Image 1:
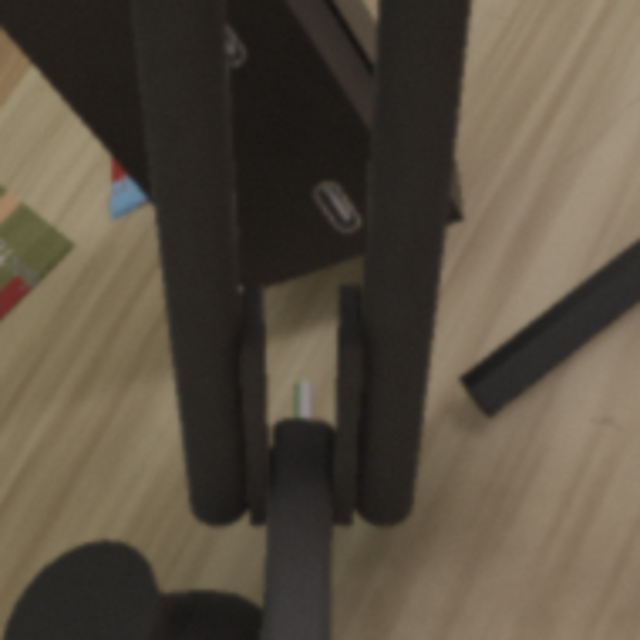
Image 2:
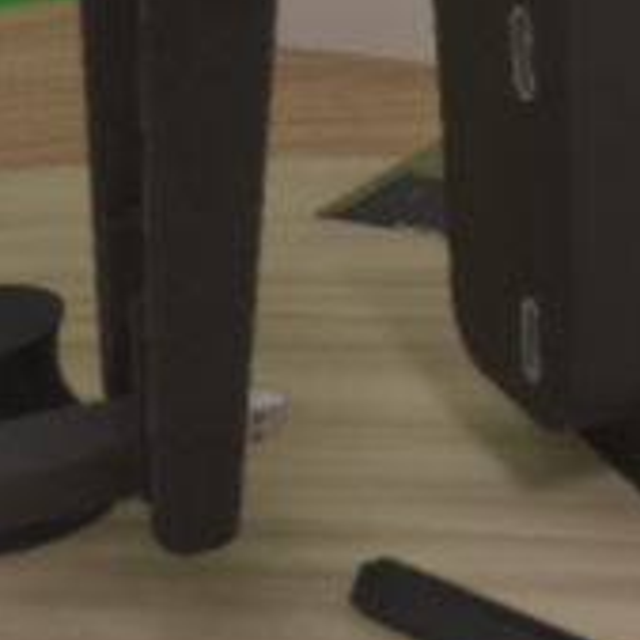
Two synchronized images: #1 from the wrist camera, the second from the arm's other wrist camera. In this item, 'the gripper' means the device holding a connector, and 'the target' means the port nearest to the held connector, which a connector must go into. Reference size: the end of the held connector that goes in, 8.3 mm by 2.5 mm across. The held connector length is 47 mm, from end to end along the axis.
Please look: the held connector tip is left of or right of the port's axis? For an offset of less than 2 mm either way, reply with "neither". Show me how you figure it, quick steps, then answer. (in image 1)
Tip at [304, 400], port at [337, 207]
Gap along the axis ≈ 25.9 mm
Pushed straight in, it lands at [303, 258]
Its miss has a component of 34.6 px left
Scale that way ≈ 7.38 px/mm
Offset = 34.6 / 7.38 = 4.7 mm
So: left

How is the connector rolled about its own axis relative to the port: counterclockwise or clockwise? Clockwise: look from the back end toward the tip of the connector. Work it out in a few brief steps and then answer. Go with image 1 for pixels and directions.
Across its tip, its midline runs from [294, 400] to [313, 400]
Matched to the port, that would run from [295, 403] to [312, 397]
So it's rolled about 27° clockwise
So: clockwise

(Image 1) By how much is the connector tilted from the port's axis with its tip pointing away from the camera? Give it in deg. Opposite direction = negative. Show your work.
Tip at [304, 400]
30 mm back along its center line: [297, 604]
If it were straight, that would be at [304, 603]
The difference has a component of 1.4 px away from the camera
At about 4.43 px/mm, that's 1.4 / 4.43 = 0.3 mm
Its back end leans asin(0.3 / 30) = 1° that way, so its tip points towards the camera
So: -1

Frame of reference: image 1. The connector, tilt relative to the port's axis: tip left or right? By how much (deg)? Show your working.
Tip at [304, 400]
30 mm back along its center line: [297, 604]
If it were straight, that would be at [304, 603]
The difference has a component of 6.6 px left
At about 8.71 px/mm, that's 6.6 / 8.71 = 0.8 mm
Its back end leans asin(0.8 / 30) = 2° that way, so its tip points right
So: 2 degrees right

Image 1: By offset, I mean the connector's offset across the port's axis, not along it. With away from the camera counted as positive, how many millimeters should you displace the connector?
-9.5 mm

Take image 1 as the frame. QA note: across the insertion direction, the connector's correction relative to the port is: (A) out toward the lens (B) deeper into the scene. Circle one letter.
A
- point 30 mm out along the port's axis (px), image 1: [341, 375]
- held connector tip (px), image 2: [284, 412]
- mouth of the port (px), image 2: [530, 341]
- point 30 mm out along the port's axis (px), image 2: [266, 398]
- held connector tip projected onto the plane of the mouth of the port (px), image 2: [498, 365]

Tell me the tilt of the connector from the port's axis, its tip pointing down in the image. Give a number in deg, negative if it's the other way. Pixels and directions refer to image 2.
+1
